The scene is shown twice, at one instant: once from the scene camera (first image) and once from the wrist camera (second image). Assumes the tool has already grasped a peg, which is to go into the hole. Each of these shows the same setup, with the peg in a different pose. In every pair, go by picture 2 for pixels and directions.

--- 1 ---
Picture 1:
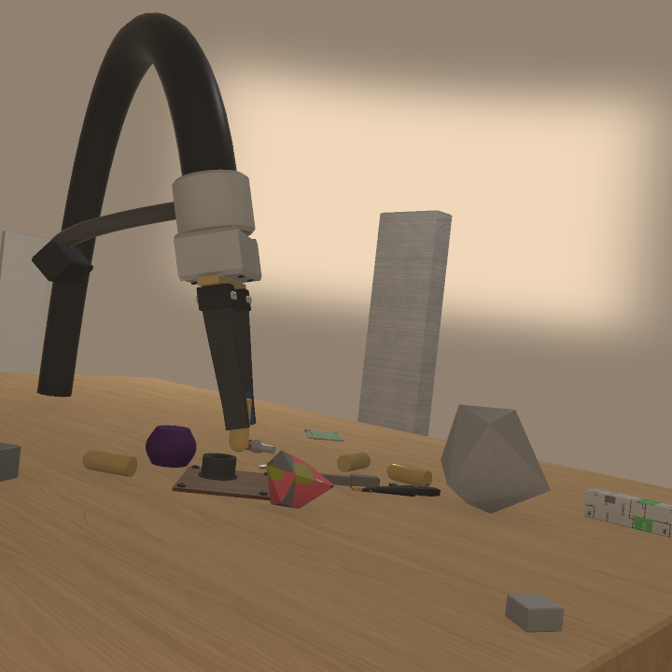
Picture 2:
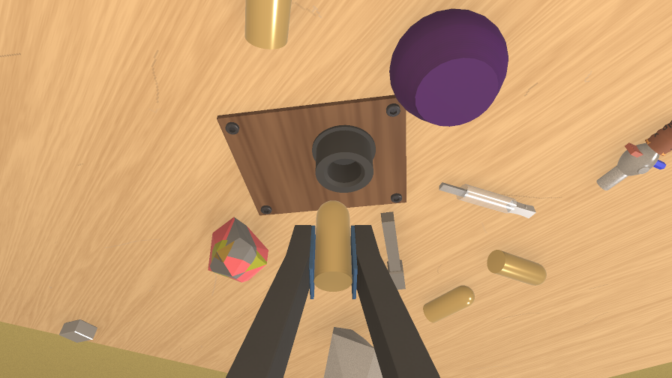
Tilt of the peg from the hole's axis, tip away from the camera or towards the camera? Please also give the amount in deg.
2.1° away
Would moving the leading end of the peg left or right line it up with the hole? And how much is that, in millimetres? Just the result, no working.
5.4 mm right
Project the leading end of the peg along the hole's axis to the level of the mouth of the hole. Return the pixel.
(333, 195)
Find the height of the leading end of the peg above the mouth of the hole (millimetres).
5.9

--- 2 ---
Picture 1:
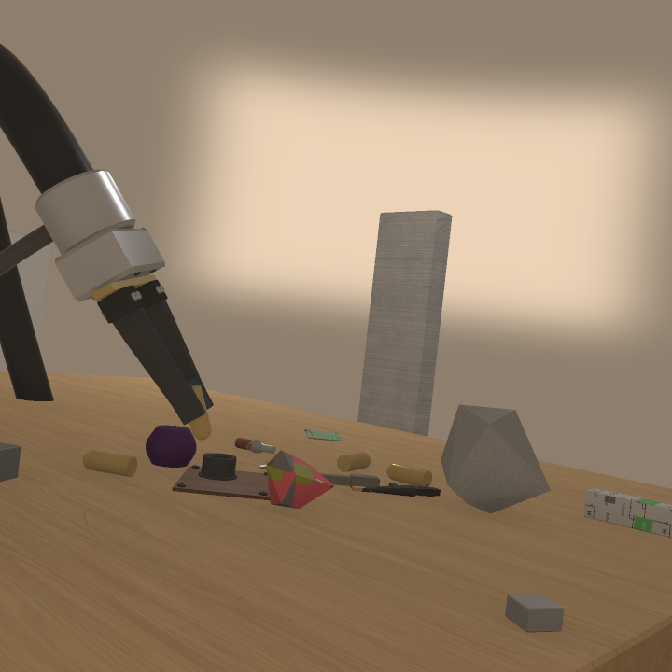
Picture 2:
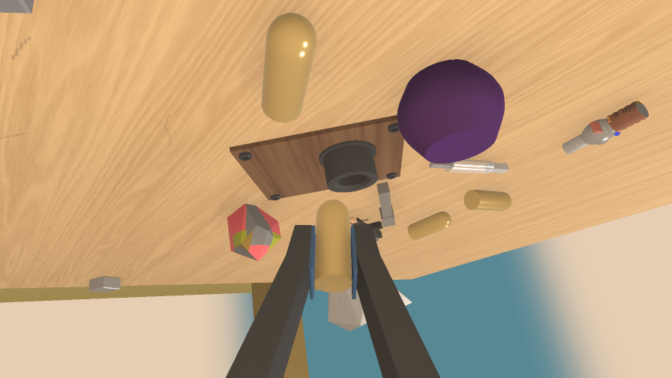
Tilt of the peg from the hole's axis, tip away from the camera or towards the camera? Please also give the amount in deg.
19.6° away
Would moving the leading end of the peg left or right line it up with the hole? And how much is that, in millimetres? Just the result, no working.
10.9 mm right
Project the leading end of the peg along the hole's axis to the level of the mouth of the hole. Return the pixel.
(328, 177)
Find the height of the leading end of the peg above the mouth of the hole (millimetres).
13.4

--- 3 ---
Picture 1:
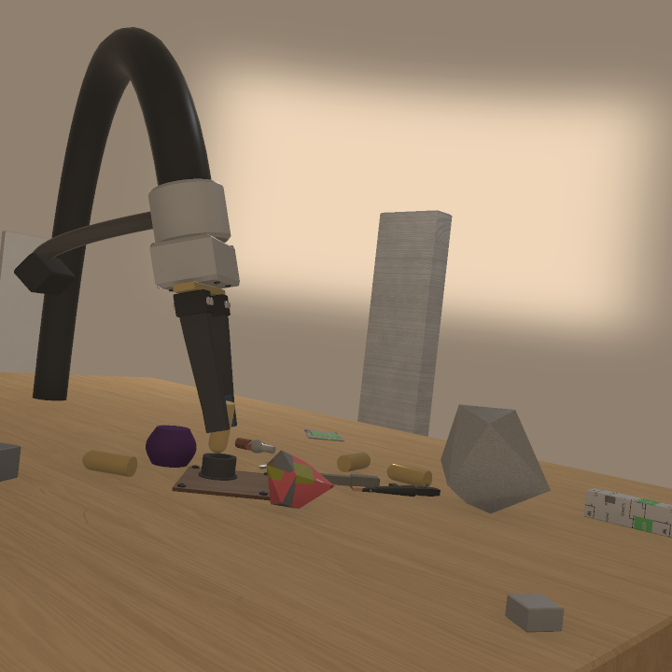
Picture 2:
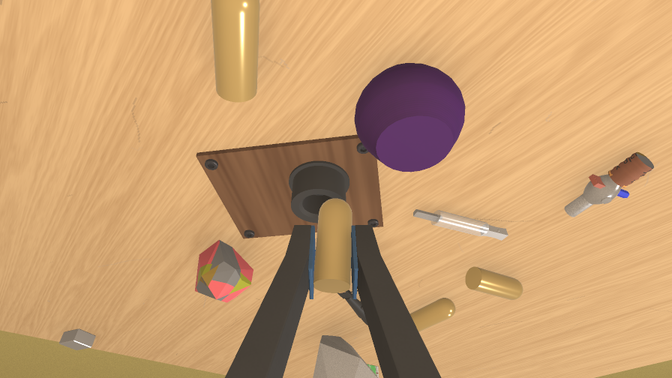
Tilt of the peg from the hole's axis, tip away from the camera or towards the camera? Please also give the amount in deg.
5.7° towards
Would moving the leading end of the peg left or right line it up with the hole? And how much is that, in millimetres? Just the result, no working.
8.1 mm left
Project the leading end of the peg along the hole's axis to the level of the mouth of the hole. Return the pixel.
(336, 199)
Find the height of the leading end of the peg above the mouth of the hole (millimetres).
0.8

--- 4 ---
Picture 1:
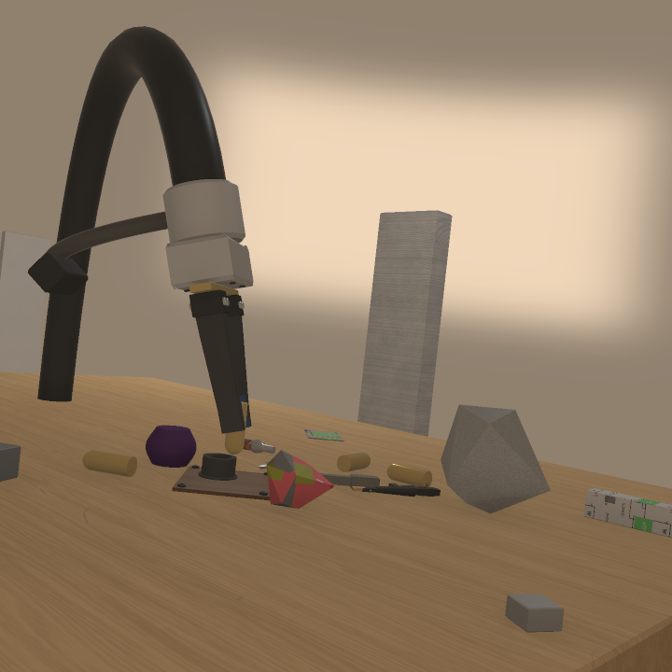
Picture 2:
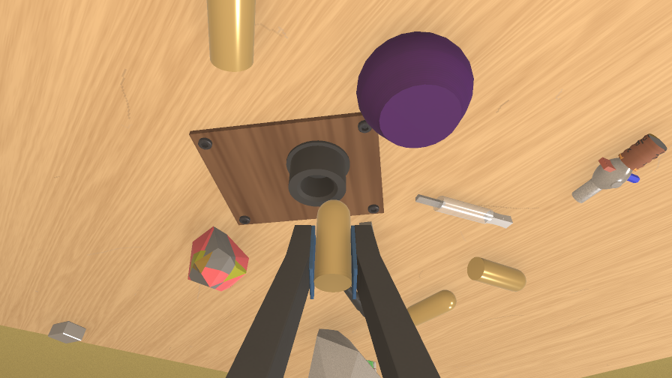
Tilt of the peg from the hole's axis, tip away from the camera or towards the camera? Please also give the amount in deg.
0.9° away
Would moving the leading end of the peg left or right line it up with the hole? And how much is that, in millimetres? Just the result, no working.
7.6 mm left
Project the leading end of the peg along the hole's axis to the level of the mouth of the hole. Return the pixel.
(333, 201)
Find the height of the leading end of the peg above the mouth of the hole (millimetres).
1.5

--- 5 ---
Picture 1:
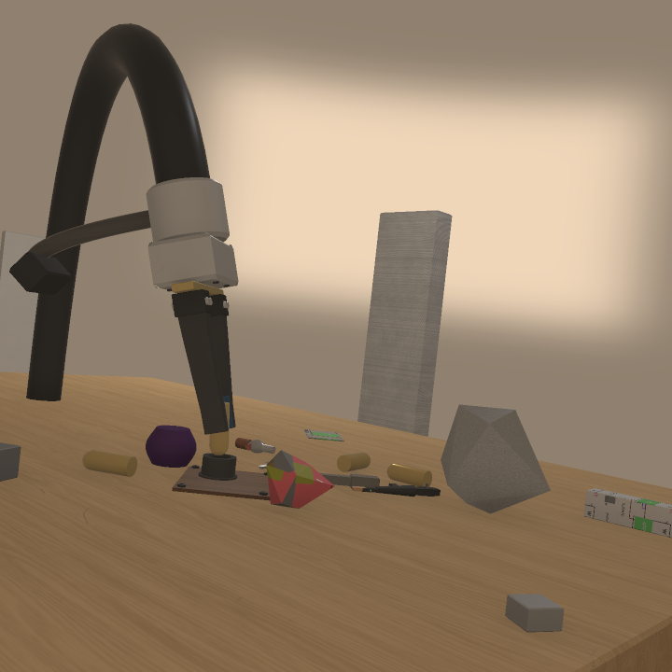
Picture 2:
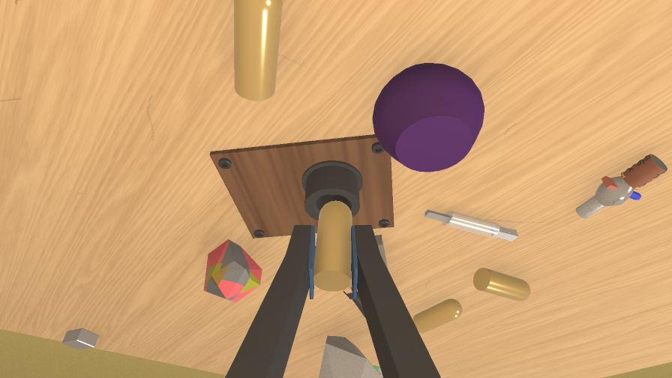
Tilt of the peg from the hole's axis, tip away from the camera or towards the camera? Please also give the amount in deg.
4.5° away
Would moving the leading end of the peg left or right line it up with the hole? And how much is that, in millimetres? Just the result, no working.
1.9 mm left
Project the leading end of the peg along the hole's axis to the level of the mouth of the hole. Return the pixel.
(336, 204)
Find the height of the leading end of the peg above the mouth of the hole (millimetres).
0.3
